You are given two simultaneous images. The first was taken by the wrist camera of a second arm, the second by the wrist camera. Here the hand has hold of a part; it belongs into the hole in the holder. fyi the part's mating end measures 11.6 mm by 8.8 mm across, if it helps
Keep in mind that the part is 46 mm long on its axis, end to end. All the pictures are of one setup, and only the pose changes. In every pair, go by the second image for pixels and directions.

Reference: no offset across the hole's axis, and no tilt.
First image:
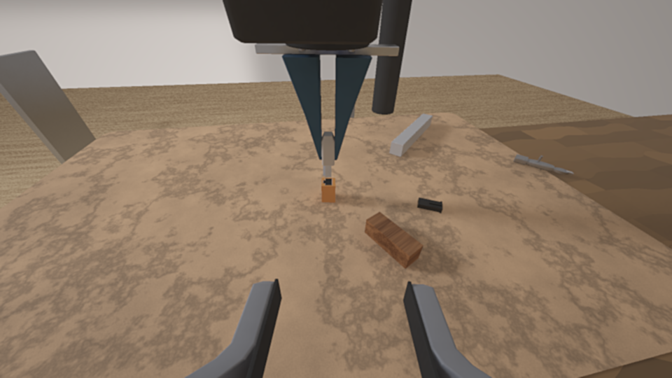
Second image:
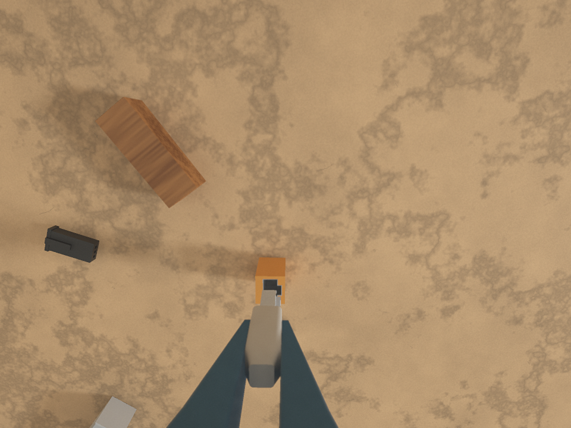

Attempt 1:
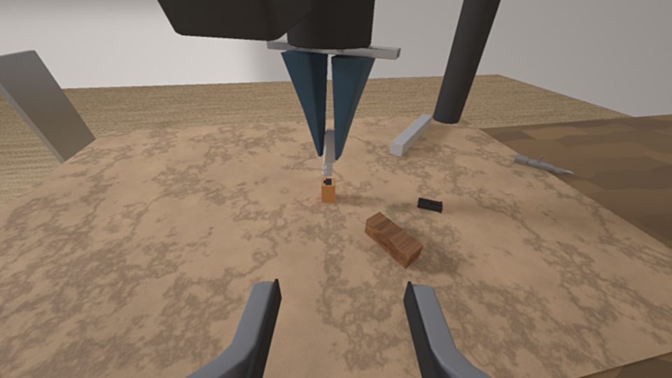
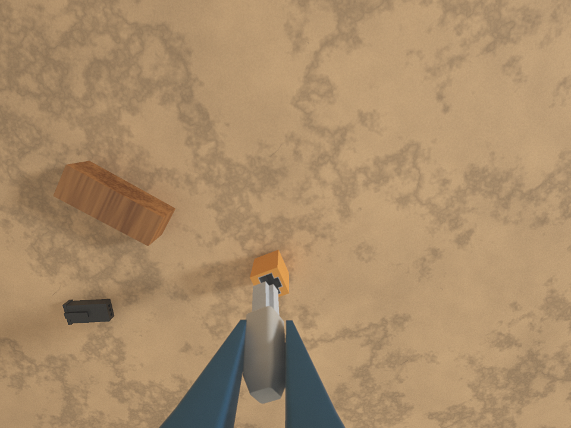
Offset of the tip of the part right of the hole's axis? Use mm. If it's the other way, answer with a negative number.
-1.9
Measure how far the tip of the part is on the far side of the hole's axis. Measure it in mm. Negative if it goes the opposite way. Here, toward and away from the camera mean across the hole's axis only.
-3.5
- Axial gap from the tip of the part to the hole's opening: 11.8 mm
